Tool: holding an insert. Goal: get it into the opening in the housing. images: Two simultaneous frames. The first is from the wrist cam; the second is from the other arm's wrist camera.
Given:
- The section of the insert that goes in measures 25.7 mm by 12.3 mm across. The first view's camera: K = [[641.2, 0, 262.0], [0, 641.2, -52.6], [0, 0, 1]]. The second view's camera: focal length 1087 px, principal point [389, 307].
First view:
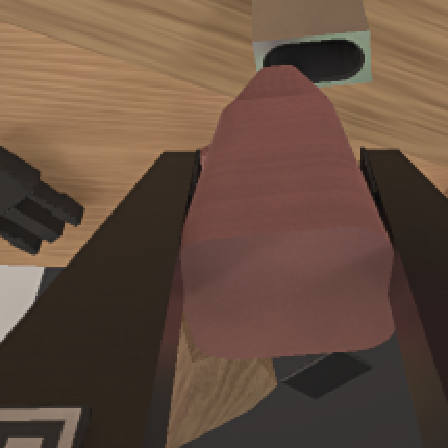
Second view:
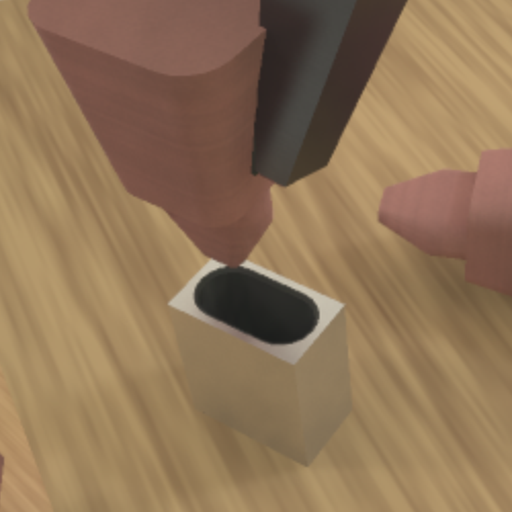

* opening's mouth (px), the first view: [313, 62]
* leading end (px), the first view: [277, 72]
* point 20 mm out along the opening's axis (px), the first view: [319, 114]
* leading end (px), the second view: [223, 253]
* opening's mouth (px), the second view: [255, 304]
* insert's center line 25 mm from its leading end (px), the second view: [206, 162]
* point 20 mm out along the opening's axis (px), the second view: [244, 235]
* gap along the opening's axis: 6.8 mm
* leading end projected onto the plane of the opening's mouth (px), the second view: [228, 276]
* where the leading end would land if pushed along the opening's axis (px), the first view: [276, 56]
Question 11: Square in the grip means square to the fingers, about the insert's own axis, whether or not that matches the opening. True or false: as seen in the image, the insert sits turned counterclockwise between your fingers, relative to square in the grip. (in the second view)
True
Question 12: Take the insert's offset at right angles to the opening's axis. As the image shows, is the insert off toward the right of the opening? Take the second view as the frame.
No
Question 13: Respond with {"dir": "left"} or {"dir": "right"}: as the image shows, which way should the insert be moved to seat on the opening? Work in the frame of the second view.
{"dir": "right"}
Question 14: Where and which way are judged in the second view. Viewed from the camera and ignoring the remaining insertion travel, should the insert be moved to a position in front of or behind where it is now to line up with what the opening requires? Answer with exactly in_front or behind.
in_front
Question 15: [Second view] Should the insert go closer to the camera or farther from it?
Closer
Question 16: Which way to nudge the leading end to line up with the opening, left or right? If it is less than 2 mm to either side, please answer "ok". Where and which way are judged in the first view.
right
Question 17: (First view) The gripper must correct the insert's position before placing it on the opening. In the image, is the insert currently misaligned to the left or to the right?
To the left
